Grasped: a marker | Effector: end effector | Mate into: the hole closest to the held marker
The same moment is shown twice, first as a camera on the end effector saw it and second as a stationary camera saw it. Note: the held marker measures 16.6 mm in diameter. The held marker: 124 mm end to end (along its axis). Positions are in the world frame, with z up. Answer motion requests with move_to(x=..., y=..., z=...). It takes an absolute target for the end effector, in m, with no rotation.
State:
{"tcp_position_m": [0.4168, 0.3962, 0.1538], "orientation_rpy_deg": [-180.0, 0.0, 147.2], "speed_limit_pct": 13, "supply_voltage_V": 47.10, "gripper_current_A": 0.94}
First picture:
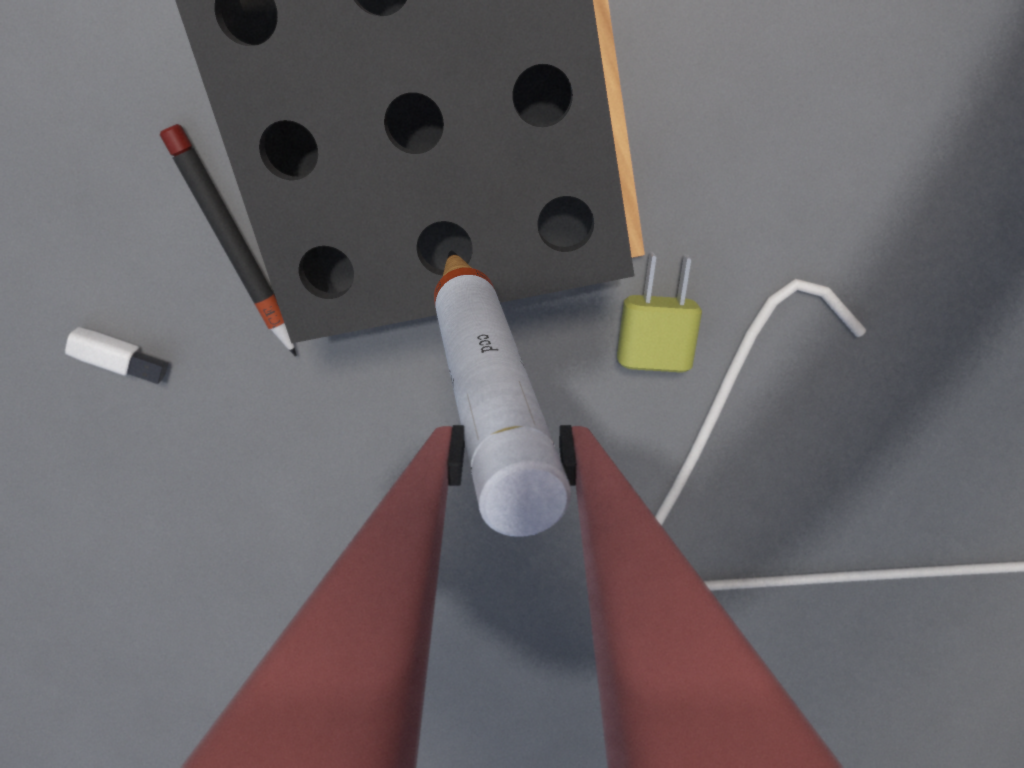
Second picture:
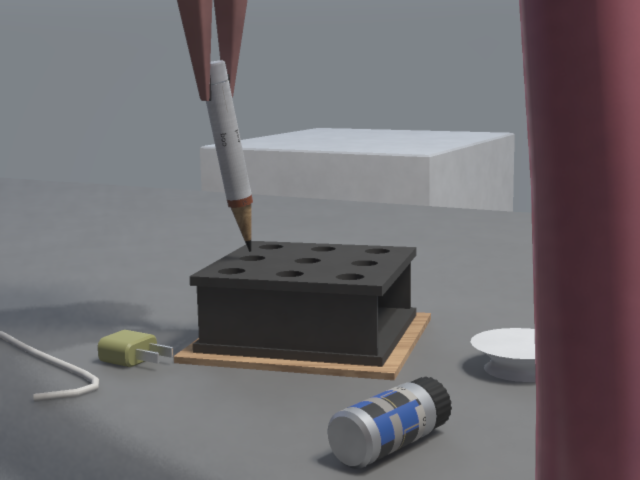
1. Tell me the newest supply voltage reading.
47.10 V
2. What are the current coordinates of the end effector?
[0.4168, 0.3962, 0.1538]
